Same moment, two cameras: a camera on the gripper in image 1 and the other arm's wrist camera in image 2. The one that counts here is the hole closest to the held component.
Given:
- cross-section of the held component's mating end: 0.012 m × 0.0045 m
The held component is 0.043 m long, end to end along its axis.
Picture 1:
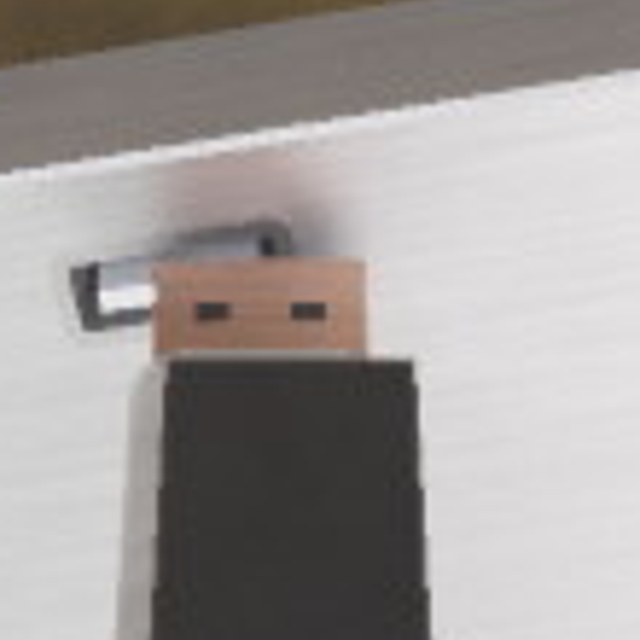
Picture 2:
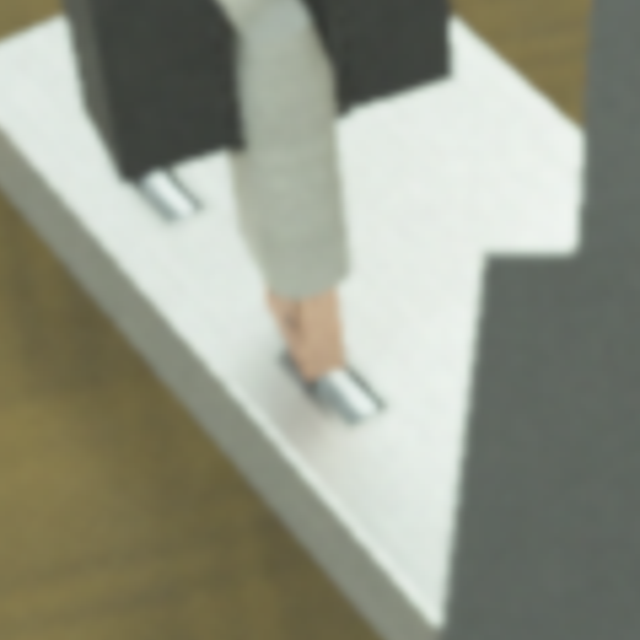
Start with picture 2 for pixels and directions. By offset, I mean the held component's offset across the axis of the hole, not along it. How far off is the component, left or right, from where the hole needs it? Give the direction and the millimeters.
2 mm left
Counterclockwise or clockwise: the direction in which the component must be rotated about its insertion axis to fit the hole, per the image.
counterclockwise
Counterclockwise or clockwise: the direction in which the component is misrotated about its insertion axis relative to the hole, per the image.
clockwise
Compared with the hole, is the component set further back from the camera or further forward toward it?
Further back
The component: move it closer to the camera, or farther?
Closer
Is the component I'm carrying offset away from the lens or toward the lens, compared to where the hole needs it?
It's offset away from the lens.
